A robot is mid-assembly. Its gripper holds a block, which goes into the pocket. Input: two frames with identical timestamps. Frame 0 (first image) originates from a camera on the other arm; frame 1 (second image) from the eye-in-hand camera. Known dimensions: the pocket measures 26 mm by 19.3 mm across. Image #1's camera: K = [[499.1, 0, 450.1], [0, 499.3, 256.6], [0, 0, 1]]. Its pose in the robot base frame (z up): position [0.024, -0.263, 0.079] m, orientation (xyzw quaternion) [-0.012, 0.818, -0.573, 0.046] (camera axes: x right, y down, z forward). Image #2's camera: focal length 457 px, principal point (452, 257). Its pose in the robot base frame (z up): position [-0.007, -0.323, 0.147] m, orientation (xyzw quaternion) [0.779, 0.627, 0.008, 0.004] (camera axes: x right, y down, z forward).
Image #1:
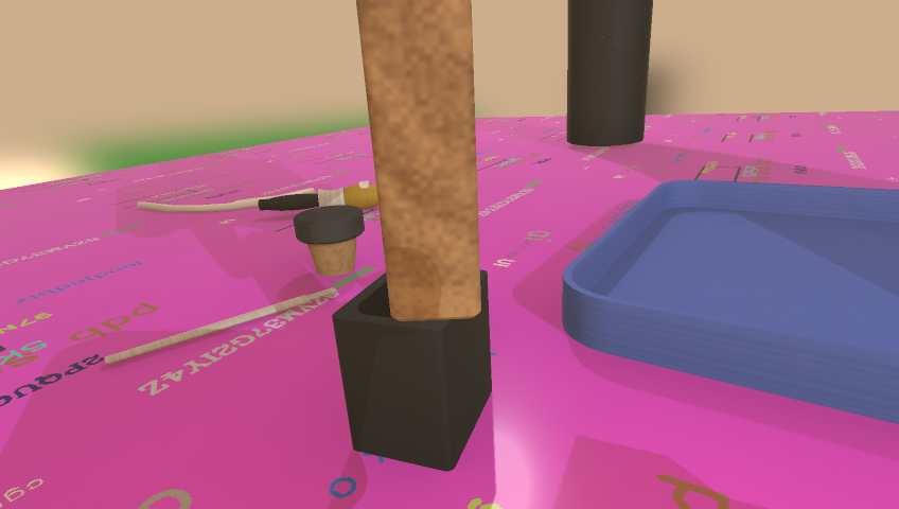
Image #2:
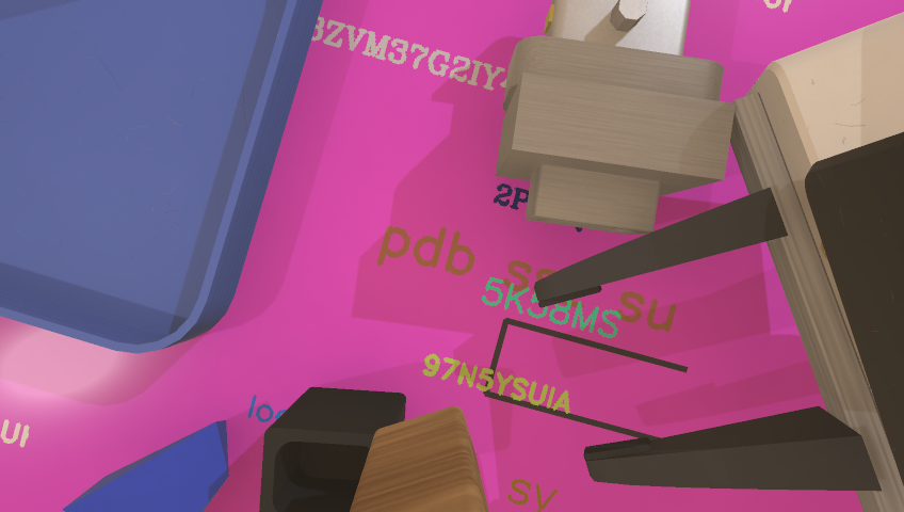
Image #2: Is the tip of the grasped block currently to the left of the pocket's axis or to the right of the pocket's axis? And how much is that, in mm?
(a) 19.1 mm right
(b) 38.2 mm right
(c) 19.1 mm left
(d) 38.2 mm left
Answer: a
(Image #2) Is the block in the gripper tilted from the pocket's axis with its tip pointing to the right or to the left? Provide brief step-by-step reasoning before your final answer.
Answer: Tip at (425, 445)
20 mm back along its center line: (423, 490)
If it were straight, that would be at (419, 493)
The difference has a component of 3.3 px to the right
At about 5.6 px/mm, that's 3.3 / 5.6 = 0.6 mm
Its back end leans asin(0.6 / 20) = 2° that way, so its tip points to the left
So: Left
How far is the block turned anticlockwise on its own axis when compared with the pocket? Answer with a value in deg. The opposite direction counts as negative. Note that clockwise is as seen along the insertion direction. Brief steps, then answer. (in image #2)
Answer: Across its tip, its midline runs from (384, 458) to (465, 432)
Matched to the pocket, that would run from (382, 443) to (467, 447)
So it's rolled about 20° anticlockwise
So: 20
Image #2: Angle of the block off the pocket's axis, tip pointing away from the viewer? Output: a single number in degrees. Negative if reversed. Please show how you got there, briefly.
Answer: Tip at (425, 445)
20 mm back along its center line: (423, 490)
If it were straight, that would be at (419, 493)
The difference has a component of 3.8 px toward the viewer
At about 5.57 px/mm, that's 3.8 / 5.57 = 0.7 mm
Its back end leans asin(0.7 / 20) = 2° that way, so its tip points away from the viewer
So: 2
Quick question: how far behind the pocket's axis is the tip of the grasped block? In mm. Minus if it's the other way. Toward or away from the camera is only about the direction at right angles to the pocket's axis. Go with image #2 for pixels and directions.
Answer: -22.0
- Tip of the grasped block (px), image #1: (437, 291)
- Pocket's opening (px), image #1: (415, 292)
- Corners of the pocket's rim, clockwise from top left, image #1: (348, 312), (402, 268), (473, 274), (432, 322)
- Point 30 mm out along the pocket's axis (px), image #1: (403, 159)
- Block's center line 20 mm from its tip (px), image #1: (429, 171)
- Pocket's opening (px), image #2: (326, 481)
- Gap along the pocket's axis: 12.2 mm
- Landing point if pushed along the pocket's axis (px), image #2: (427, 424)
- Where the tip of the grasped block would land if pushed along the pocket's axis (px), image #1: (442, 356)
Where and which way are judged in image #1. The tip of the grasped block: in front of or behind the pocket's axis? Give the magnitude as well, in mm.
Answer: In front, 28.8 mm
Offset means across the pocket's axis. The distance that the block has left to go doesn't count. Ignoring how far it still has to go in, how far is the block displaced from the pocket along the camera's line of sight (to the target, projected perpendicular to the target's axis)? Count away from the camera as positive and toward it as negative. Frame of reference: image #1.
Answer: -28.8 mm
